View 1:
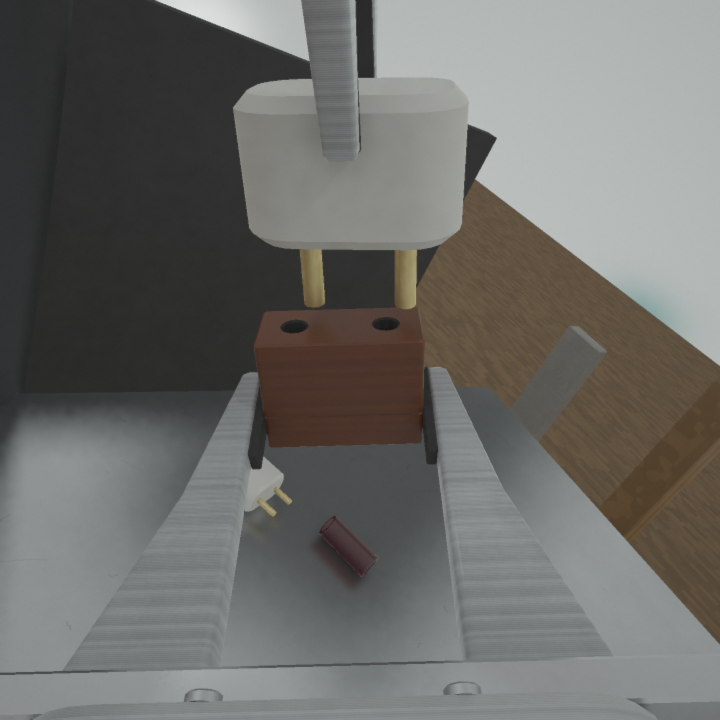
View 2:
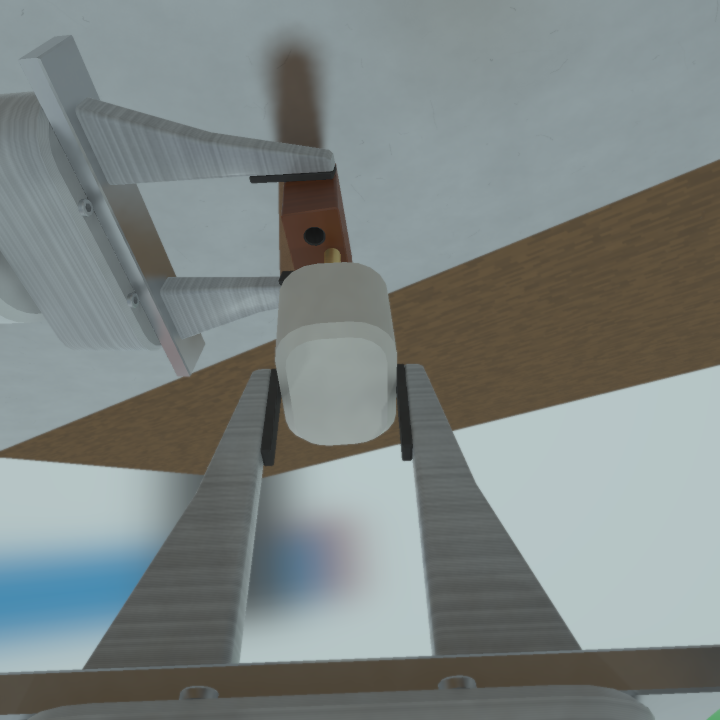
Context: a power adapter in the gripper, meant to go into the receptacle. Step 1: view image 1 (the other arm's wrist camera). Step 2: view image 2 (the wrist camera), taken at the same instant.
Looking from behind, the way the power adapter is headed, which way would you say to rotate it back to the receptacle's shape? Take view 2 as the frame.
Counterclockwise.
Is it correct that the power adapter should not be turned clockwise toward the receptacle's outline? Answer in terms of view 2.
Yes
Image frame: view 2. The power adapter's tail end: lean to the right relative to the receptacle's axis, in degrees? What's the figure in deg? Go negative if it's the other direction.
0
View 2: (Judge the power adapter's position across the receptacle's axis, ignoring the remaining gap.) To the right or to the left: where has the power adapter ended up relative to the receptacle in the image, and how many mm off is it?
To the right, 3.5 mm
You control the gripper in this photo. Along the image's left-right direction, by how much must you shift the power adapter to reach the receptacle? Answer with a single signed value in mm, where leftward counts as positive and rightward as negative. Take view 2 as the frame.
+3.5 mm
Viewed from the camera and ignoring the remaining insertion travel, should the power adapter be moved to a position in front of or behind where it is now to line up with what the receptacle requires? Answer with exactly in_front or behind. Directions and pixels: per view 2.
in_front
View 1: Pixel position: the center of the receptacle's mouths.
x=340, y=325
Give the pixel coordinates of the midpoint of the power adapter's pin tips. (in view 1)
x=359, y=305
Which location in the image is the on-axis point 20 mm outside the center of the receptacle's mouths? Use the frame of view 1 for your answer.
x=334, y=233
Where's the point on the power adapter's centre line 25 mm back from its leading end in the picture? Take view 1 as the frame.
x=355, y=186
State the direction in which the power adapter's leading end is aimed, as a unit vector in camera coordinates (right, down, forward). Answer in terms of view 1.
[0.02, 0.86, 0.52]
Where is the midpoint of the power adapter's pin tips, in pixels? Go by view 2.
x=334, y=282
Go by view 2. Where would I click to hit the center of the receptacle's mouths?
x=321, y=265
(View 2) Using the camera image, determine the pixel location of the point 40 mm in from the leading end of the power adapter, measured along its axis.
x=338, y=388
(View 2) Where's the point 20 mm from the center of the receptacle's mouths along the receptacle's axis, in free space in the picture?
x=321, y=311
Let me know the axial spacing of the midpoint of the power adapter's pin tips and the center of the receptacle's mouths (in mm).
2.9 mm
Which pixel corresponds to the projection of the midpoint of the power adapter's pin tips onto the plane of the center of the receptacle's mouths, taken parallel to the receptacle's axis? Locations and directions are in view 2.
x=333, y=276
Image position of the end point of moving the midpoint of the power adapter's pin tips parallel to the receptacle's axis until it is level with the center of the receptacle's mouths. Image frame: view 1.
x=360, y=317
